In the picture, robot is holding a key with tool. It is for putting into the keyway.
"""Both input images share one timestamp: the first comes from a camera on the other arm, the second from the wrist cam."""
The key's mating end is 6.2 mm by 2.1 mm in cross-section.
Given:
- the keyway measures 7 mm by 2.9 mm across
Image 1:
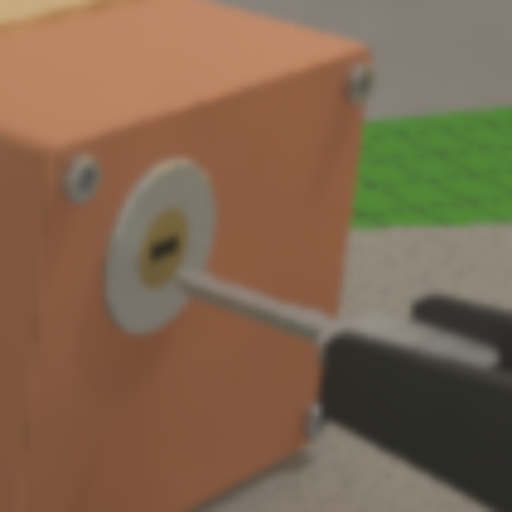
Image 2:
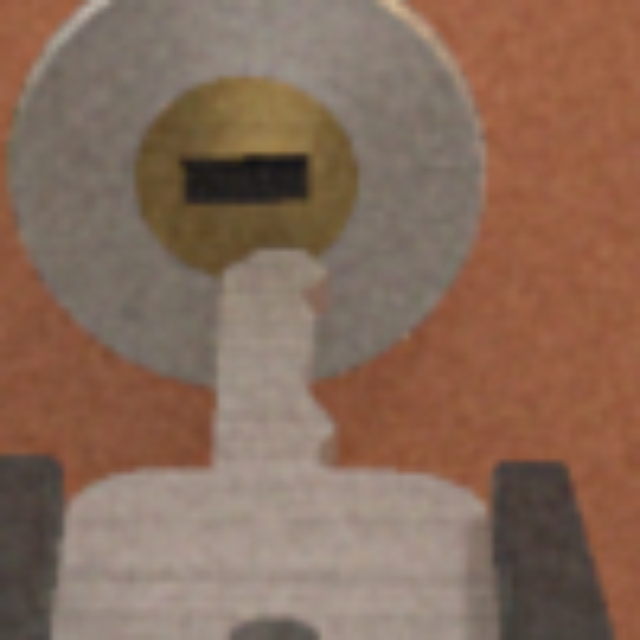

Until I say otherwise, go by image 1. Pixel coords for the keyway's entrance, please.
(163, 248)
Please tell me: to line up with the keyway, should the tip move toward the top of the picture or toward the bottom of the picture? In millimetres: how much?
Up, 3.0 mm
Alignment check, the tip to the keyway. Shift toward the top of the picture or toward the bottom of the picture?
Up
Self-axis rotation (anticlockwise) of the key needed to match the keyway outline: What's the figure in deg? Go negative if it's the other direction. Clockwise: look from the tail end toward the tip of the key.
2
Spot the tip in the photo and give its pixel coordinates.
(180, 277)
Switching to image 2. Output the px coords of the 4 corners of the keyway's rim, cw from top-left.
(180, 157), (309, 152), (311, 201), (183, 206)
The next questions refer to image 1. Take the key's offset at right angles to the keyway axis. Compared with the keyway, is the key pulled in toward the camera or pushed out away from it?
Pushed out
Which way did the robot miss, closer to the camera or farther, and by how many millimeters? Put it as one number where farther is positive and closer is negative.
+3.4 mm
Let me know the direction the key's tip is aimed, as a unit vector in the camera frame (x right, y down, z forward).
[-0.71, -0.20, 0.68]
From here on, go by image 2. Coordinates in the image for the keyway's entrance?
(246, 179)
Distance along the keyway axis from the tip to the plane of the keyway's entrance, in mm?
2.2 mm
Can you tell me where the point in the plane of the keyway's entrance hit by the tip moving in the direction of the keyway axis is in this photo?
(282, 249)
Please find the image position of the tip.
(282, 266)
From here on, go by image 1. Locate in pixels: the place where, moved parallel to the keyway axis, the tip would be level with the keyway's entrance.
(168, 272)
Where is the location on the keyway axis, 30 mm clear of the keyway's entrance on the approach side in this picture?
(346, 316)
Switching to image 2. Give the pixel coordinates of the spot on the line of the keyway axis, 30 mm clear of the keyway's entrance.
(235, 444)
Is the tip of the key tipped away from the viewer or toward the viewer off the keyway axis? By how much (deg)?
Away, 1°
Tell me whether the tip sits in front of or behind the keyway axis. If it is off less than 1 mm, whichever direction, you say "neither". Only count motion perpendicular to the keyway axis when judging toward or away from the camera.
Behind
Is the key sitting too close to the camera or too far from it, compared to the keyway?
Too far
